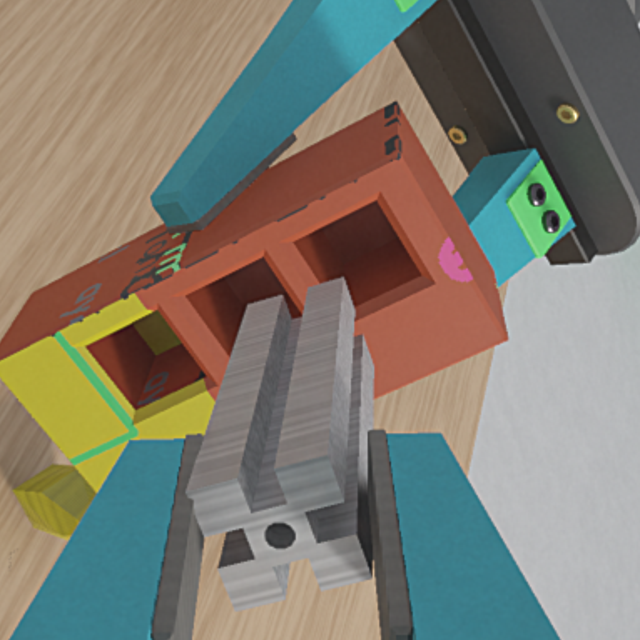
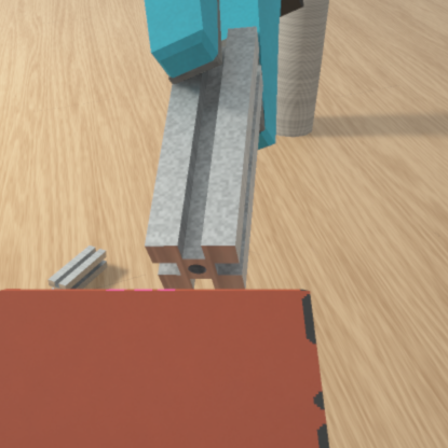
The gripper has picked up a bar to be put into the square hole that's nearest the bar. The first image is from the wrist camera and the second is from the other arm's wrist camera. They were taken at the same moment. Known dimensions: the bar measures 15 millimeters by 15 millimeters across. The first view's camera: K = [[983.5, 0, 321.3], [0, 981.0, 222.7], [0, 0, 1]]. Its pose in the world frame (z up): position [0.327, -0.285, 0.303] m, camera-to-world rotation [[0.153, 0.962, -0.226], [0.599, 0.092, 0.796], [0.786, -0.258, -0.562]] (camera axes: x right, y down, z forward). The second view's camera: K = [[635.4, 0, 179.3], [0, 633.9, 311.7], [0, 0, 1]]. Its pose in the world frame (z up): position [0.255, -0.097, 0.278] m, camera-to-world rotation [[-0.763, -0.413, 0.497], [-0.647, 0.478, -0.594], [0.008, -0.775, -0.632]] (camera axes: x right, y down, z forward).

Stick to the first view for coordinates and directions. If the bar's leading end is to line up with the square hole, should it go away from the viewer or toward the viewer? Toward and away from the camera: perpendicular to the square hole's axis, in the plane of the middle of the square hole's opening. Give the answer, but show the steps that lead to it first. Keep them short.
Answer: The first view: leading end at (311, 335), square hole at (357, 263)
The second view: leading end at (197, 269), square hole at (196, 341)
Let g be the gap along the axis, d the offset away from the first view's camera, and s the offset to the right in the first view
s ≈ -6.2 mm
In the first view it looks 11.2 mm out along the axis: 0.47 g + 0.88 d + 0.04 s = 11.2
In the second view it looks 12.3 mm out along the axis: 0.89 g - 0.25 d + 0.39 s = 12.3
Solving: g = 17.6 mm, d = 3.6 mm
Answer: Toward
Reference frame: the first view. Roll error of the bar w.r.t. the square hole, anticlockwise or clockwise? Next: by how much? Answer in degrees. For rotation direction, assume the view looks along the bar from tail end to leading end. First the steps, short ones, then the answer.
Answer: Across its leading end, its midline runs from (264, 348) to (359, 322)
Matched to the square hole, that would run from (268, 357) to (354, 313)
So it's rolled about 12° clockwise
Answer: Clockwise, 12°
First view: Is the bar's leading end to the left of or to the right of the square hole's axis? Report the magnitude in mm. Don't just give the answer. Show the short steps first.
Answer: Leading end at (311, 335), square hole at (357, 263)
Gap along the axis ≈ 17.7 mm
Pushed straight in, it lands at (318, 279)
Its miss has a component of 37.8 px to the left
Scale that way ≈ 6.05 px/mm
Offset = 37.8 / 6.05 = 6.2 mm
Answer: Left, 6.2 mm
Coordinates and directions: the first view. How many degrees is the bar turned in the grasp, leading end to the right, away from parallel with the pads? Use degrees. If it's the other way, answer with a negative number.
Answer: 4
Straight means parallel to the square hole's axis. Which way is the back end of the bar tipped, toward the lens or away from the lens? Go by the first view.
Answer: Toward the lens
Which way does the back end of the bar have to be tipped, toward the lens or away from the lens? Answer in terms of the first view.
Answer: Away from the lens
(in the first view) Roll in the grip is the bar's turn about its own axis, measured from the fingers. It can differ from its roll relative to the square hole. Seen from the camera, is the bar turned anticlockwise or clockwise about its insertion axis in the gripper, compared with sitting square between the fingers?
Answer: Anticlockwise
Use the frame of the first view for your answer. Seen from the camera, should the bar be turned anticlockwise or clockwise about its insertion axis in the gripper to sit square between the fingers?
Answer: Clockwise
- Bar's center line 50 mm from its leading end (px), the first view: (279, 535)
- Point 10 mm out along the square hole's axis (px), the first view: (355, 293)
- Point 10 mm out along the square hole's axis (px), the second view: (195, 284)
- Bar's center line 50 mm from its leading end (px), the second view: (223, 60)
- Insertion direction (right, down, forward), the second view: [0.00, 0.86, -0.50]
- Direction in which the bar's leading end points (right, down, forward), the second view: [-0.12, 0.89, -0.44]
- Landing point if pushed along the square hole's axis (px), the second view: (199, 362)
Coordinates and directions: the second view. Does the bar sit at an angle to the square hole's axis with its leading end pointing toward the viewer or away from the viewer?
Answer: Away
